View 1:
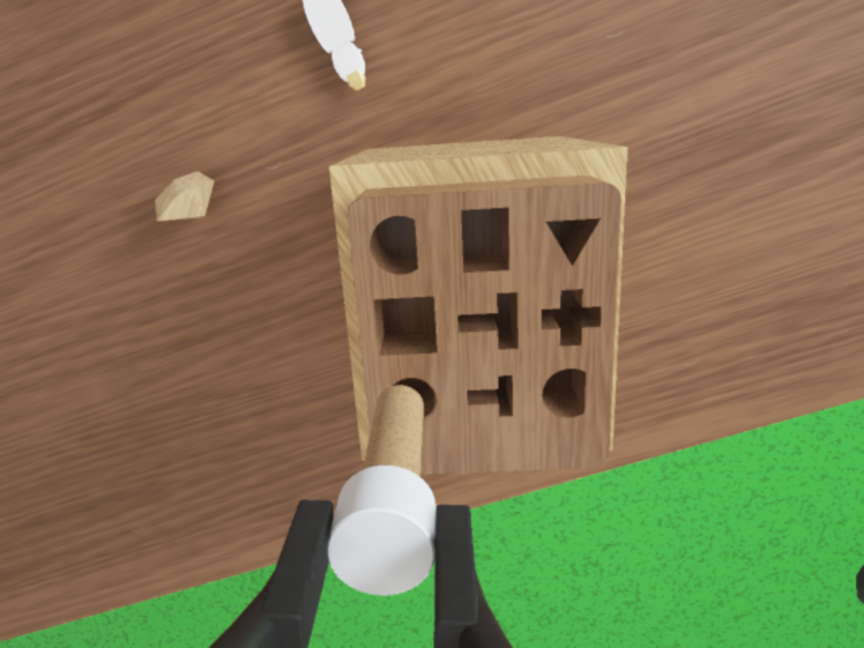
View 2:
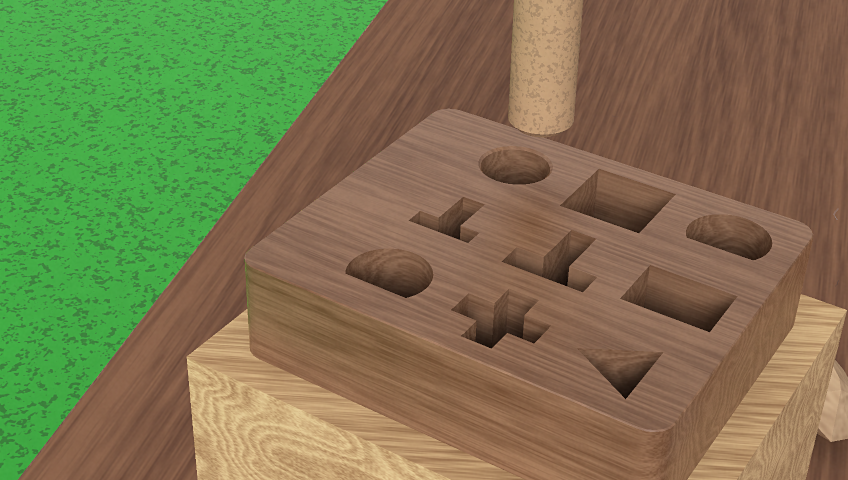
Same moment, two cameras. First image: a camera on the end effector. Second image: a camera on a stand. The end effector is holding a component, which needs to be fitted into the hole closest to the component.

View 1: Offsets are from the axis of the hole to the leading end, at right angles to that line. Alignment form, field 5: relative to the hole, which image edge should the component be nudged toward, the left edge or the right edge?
Right edge

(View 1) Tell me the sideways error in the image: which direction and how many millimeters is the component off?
Left, 4.0 mm

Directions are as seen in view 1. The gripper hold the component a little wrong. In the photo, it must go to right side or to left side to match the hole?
Right side

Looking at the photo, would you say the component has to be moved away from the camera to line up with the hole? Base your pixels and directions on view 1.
Yes

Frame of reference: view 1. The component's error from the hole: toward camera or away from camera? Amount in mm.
Toward camera, 4.0 mm.
